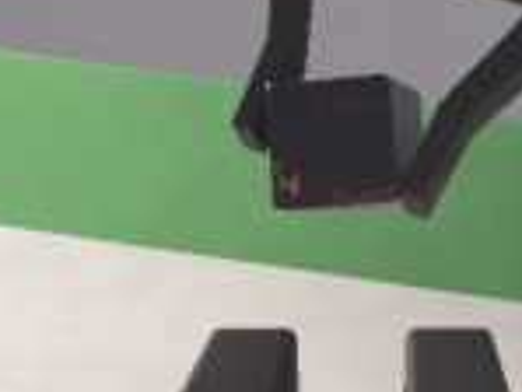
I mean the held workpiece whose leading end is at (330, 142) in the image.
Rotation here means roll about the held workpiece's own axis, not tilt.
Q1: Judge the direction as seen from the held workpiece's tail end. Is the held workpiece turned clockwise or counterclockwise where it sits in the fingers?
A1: clockwise

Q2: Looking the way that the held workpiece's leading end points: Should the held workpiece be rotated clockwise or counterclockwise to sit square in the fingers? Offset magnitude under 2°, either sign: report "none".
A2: counterclockwise

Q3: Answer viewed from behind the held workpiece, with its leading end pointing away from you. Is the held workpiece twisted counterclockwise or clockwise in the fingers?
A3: clockwise

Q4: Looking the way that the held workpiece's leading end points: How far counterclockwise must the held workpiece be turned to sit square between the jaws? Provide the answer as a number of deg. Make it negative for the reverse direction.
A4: 26
